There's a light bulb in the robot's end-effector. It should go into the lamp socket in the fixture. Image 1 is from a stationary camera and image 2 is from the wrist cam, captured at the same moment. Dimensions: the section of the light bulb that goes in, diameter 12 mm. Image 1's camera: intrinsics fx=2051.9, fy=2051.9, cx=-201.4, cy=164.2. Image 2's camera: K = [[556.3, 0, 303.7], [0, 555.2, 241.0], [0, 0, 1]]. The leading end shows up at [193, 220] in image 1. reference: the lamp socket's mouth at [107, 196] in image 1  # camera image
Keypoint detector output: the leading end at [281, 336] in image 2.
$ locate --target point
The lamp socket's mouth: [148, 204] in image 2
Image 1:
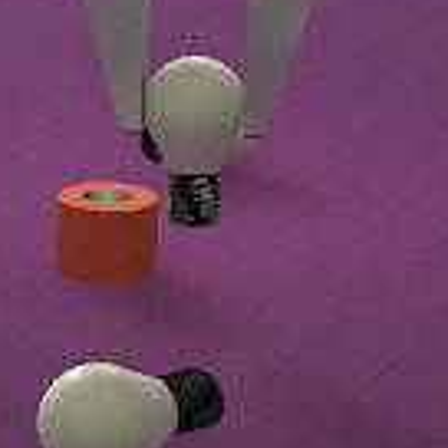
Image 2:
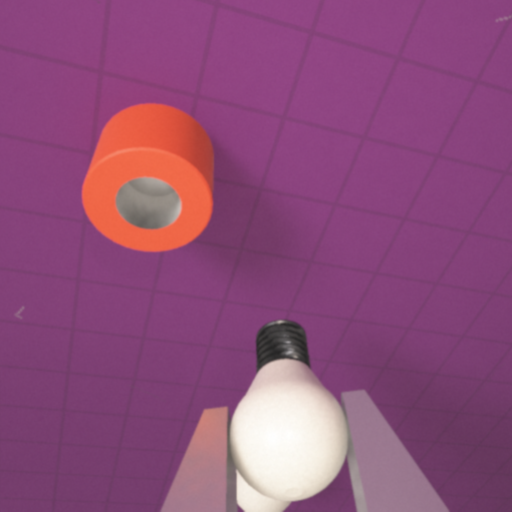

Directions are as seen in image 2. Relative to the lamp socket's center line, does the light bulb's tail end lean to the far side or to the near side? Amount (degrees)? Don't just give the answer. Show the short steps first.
Leading end at [281, 336]
30 mm back along its center line: [290, 454]
If it were straight, that would be at [293, 456]
The difference has a component of 1.8 px to the near side
At about 2.92 px/mm, that's 1.8 / 2.92 = 0.6 mm
Its tail end leans asin(0.6 / 30) = 1° that way, so its leading end points to the far side
Answer: 1° to the near side
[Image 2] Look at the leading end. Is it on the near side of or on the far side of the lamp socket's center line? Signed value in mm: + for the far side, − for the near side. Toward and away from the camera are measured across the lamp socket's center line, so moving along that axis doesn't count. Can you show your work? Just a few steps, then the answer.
Image 2: leading end at [281, 336], lamp socket at [148, 204]
Image 1: leading end at [193, 220], lamp socket at [107, 196]
Let g be the gap along the axis, d the offset away from image 2's camera, and s the offset to the right in image 2
s ≈ 27.9 mm
In image 2 it looks 24.4 mm out along the axis: 0.58 g + 0.8 d - 0.17 s = 24.4
In image 1 it looks -4.9 mm out along the axis: 0.96 g - 0.28 d - 0.07 s = -4.9
Solving: g = 6.2 mm, d = 31.9 mm
Answer: 31.9
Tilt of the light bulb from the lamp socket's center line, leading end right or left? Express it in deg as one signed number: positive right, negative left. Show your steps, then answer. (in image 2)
Leading end at [281, 336]
30 mm back along its center line: [290, 454]
If it were straight, that would be at [293, 456]
The difference has a component of 3.6 px left
At about 5.28 px/mm, that's 3.6 / 5.28 = 0.7 mm
Its tail end leans asin(0.7 / 30) = 1° that way, so its leading end points right
Answer: 1
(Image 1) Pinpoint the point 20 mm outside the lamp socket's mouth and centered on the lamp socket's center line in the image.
[109, 117]
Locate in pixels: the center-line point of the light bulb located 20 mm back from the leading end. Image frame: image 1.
[194, 134]
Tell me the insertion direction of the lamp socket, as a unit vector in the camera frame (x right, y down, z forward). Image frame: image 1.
[0.02, 0.96, 0.27]
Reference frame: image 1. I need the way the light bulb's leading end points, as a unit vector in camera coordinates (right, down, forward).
[0.03, 0.97, 0.24]
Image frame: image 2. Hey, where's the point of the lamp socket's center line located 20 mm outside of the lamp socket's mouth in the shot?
[136, 272]
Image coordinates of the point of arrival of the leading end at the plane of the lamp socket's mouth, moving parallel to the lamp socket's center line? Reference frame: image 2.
[278, 317]
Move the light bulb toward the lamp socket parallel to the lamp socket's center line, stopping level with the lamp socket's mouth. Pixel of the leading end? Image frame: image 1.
[192, 245]
